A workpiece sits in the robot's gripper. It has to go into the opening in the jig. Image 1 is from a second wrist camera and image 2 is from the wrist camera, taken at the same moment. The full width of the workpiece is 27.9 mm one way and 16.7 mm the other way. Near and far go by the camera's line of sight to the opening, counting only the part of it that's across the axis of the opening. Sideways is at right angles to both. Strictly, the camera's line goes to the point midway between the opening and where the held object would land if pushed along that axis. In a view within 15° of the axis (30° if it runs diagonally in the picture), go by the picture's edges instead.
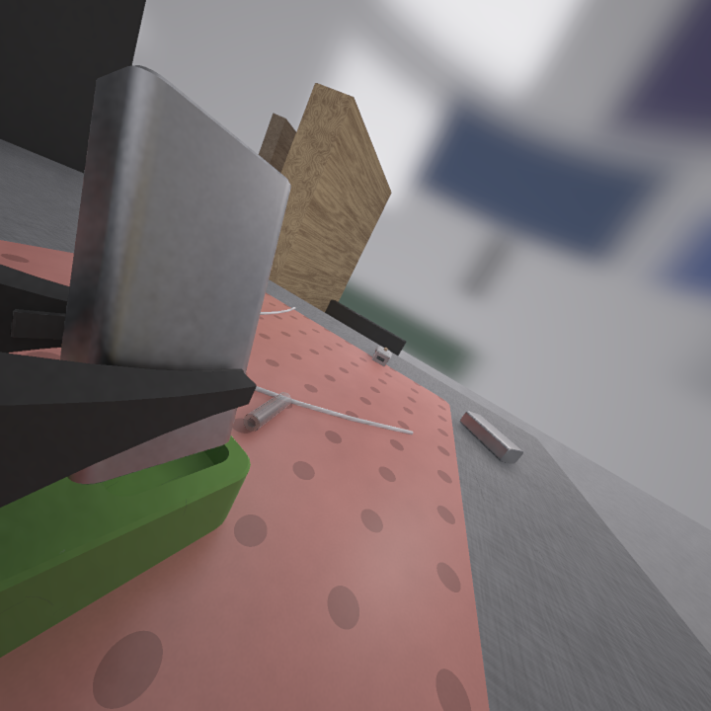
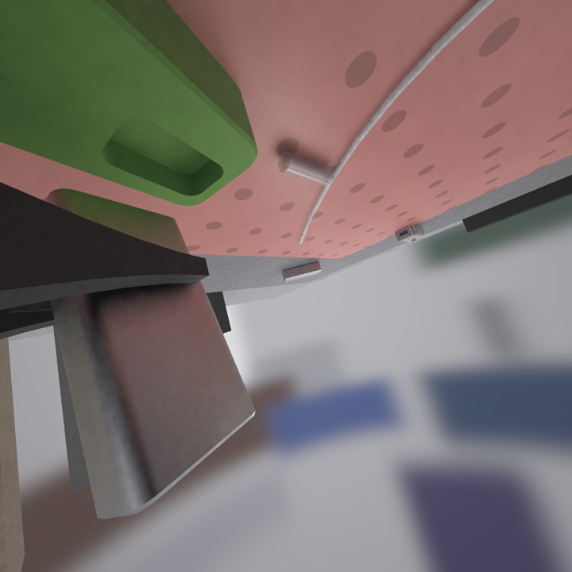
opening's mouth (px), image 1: (168, 451)
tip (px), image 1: (153, 442)
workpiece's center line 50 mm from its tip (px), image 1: (200, 199)
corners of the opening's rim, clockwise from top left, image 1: (84, 444), (204, 419), (235, 457), (112, 503)
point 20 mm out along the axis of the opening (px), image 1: (189, 395)
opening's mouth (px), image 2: (171, 165)
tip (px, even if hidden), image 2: (116, 224)
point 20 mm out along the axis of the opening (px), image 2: (184, 224)
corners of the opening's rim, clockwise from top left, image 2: (131, 108), (229, 171), (194, 199), (95, 158)
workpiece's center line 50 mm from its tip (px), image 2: (177, 406)
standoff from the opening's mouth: 17.7 mm
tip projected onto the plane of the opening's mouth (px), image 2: (106, 167)
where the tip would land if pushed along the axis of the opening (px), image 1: (132, 502)
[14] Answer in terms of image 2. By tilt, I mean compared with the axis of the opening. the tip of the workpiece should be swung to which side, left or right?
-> right
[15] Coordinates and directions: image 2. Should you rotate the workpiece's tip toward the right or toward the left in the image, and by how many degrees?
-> Toward the right, 7.3°
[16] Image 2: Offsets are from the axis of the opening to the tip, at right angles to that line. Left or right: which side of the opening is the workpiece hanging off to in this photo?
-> left
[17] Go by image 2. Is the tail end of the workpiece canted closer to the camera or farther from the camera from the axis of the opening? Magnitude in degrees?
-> closer, 10.5°
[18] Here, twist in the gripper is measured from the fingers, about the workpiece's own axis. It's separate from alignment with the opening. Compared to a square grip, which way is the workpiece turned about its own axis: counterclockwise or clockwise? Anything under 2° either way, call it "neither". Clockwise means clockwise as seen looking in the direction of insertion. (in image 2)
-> neither
